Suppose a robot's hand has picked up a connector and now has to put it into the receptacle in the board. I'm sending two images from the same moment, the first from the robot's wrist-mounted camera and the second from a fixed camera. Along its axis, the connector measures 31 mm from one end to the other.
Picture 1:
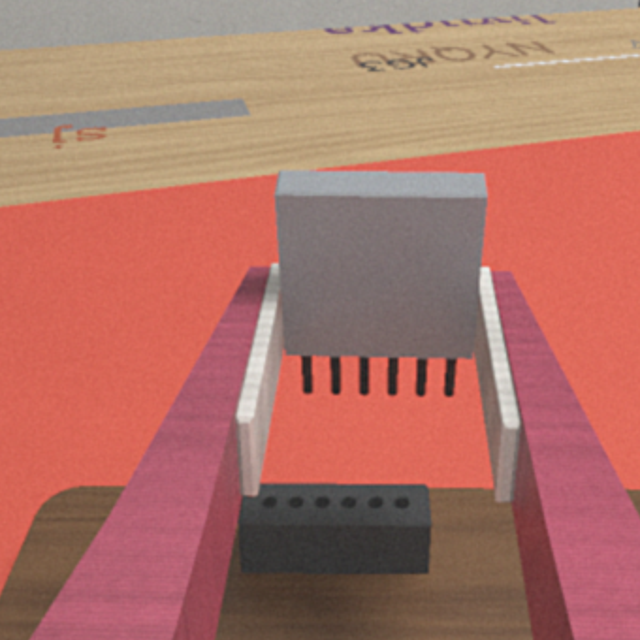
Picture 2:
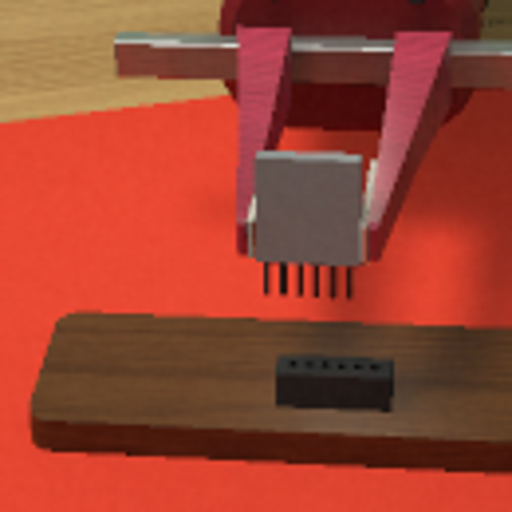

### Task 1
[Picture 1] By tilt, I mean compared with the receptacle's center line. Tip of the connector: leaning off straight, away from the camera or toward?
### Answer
Away
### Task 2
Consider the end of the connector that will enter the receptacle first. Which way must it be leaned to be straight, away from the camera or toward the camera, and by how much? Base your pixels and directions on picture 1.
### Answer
Toward the camera, 10°
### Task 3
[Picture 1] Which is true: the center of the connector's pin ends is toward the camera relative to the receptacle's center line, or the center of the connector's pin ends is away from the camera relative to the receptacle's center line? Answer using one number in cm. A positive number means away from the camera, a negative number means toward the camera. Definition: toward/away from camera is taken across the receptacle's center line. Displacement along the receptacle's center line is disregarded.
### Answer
0.03
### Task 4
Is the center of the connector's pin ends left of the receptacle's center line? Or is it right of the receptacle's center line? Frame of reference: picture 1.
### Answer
right
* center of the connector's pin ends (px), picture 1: (378, 392)
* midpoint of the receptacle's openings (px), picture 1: (335, 501)
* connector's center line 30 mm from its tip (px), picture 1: (380, 193)
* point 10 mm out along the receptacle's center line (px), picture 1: (334, 441)
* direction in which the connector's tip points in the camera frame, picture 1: [0.00, 0.83, 0.56]
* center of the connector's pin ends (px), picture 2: (307, 296)
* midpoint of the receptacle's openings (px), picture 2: (334, 365)
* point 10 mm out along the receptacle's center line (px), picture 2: (333, 326)
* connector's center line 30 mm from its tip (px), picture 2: (308, 162)
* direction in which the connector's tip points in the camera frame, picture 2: [0.03, 0.94, 0.34]
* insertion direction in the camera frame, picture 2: [0.06, 0.87, 0.49]
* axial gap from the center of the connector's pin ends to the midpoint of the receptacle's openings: 1.75 cm
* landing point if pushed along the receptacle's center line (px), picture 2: (309, 365)
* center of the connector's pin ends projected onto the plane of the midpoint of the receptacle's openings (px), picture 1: (376, 500)
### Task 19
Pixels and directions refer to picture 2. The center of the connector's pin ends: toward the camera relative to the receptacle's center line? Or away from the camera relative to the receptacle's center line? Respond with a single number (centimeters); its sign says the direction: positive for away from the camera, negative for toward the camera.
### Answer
0.02
